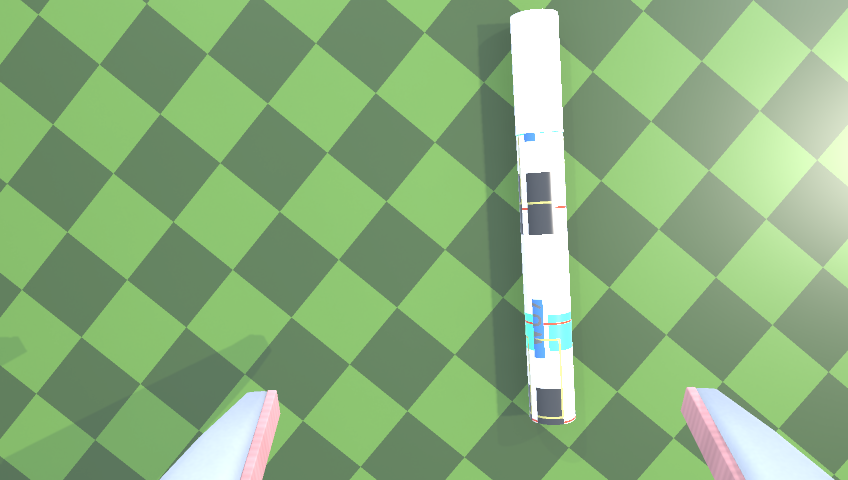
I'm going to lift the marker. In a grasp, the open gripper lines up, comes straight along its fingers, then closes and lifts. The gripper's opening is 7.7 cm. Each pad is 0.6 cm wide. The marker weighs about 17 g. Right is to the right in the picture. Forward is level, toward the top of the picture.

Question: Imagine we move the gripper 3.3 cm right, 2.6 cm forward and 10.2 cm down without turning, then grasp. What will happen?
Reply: It's held firmly, and lifts cleanly.
